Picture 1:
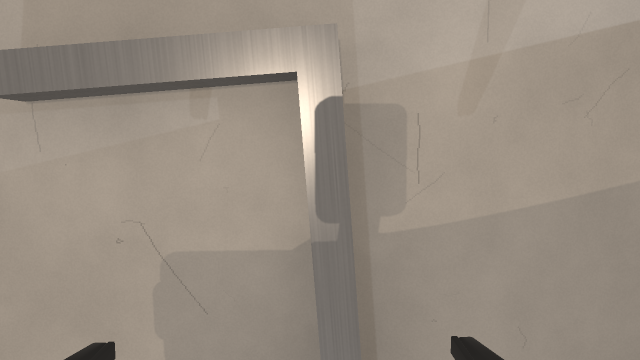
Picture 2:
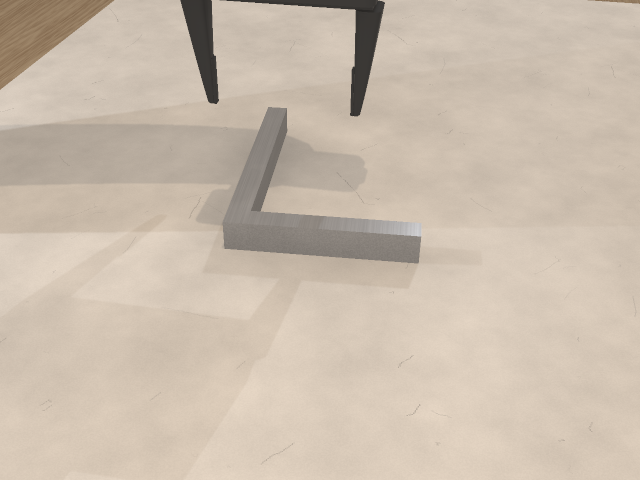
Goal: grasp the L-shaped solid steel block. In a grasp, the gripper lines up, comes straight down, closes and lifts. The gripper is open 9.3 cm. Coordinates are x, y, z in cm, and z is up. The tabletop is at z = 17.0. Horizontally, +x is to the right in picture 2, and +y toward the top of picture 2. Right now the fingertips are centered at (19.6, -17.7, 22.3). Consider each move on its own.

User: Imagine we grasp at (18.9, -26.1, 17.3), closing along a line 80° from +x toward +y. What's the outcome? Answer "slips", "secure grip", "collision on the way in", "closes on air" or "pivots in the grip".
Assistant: secure grip

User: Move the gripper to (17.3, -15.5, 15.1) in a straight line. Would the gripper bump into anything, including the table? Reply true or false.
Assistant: true
